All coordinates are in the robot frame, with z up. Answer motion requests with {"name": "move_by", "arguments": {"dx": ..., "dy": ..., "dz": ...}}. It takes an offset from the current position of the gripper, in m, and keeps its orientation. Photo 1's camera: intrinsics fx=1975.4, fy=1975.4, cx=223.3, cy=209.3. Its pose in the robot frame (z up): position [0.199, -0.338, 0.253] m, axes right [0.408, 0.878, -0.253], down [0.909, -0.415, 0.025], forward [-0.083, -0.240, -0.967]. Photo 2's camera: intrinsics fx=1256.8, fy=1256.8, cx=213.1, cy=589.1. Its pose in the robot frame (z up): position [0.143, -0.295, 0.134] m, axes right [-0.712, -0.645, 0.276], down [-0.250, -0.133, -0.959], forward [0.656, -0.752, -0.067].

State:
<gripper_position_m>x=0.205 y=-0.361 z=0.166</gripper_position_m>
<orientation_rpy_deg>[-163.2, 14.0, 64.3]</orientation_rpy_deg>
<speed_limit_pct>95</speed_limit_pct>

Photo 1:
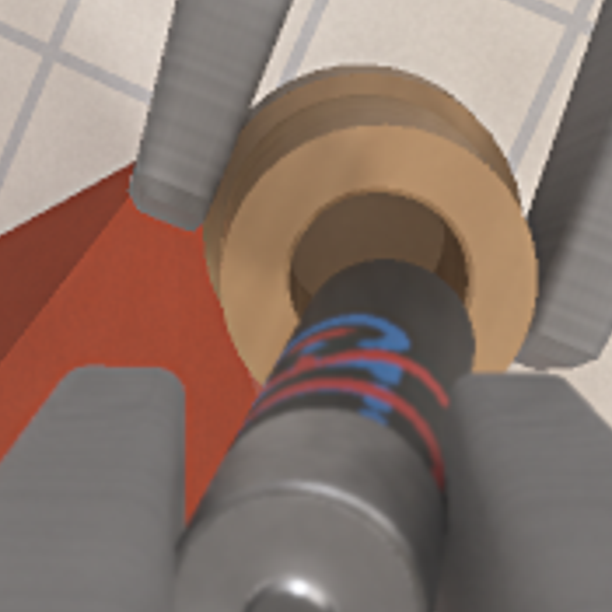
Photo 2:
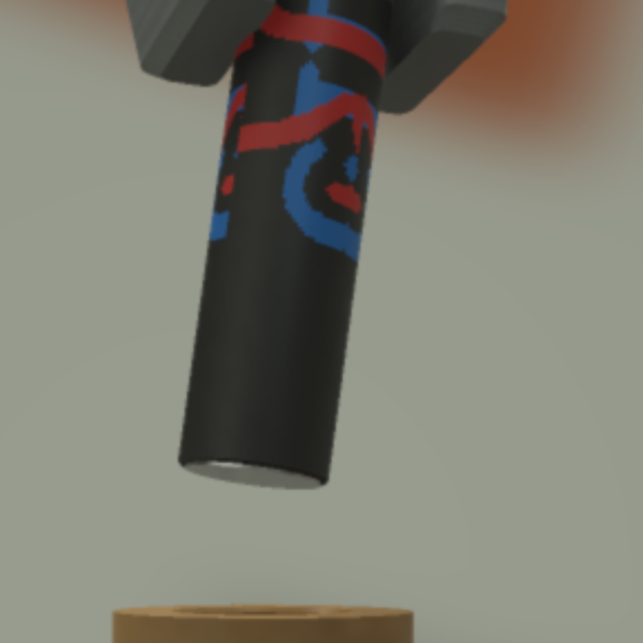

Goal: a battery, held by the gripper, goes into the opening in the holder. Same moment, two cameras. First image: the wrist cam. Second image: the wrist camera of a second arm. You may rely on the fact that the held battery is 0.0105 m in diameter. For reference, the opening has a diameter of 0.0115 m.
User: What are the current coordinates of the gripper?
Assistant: x=0.205 y=-0.361 z=0.166
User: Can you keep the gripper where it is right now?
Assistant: {"name": "move_by", "arguments": {"dx": 0.000, "dy": 0.000, "dz": 0.000}}
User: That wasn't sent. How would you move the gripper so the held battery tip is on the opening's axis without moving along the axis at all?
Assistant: {"name": "move_by", "arguments": {"dx": -0.002, "dy": 0.001, "dz": 0.000}}
